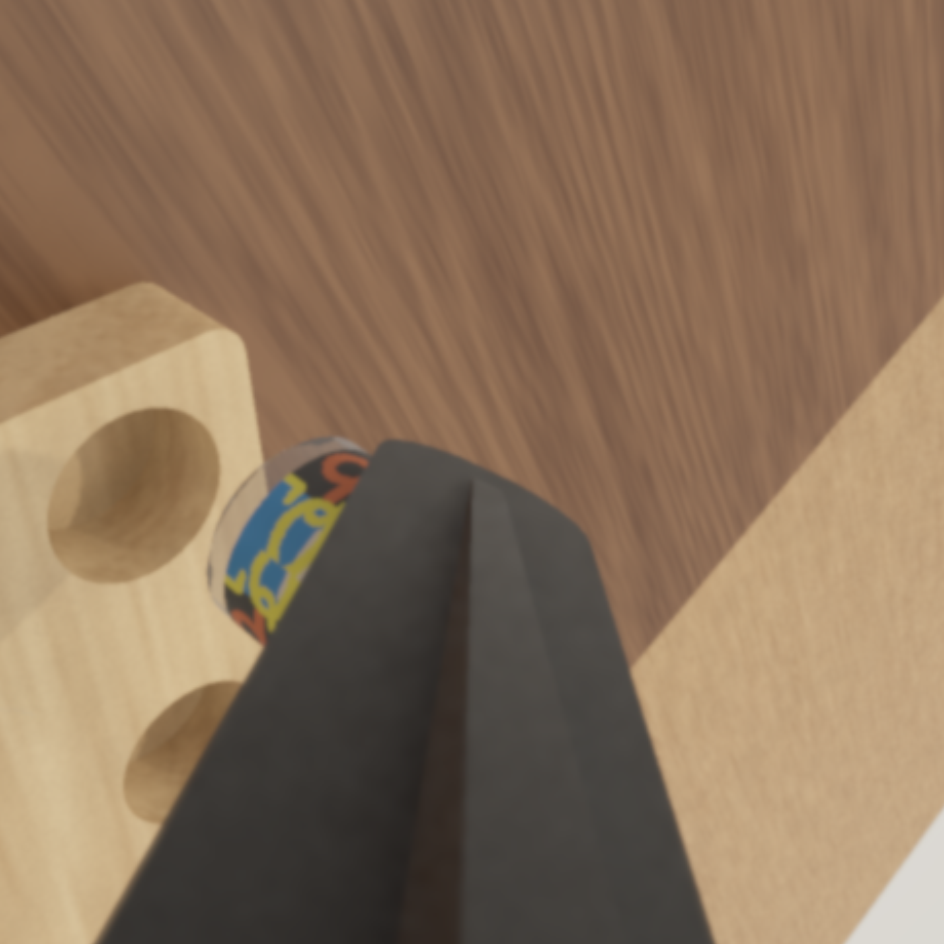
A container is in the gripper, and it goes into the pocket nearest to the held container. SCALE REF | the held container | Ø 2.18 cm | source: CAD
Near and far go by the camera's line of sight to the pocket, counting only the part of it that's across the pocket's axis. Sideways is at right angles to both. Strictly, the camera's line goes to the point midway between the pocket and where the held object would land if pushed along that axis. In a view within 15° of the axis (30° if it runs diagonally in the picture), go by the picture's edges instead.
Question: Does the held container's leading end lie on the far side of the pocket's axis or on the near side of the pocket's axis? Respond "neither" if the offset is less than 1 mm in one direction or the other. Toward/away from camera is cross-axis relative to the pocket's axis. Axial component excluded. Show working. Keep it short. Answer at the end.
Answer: Leading end at (279, 519), pocket at (137, 497)
Gap along the axis ≈ 24.0 mm
Pushed straight in, it lands at (152, 426)
Its miss has a component of 33.2 px to the near side
Scale that way ≈ 6.6 px/mm
Offset = 33.2 / 6.6 = 5.0 mm
Answer: Near side
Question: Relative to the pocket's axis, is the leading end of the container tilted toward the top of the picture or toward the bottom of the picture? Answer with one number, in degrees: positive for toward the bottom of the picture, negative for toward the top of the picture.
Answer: -1
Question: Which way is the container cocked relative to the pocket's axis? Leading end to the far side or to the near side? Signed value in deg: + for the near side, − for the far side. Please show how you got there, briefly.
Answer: If it were straight, the container would be seen about 48° from end-on
It's seen about 55° from end-on
Its rear end leans 55 - 48 = 7° to the far side, so its leading end points to the near side
Answer: 7
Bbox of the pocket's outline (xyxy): [47, 407, 220, 583]
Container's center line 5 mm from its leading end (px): (311, 544)
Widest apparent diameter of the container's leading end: 172 px
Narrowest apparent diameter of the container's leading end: 98 px
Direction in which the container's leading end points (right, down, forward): [-0.72, -0.49, 0.48]
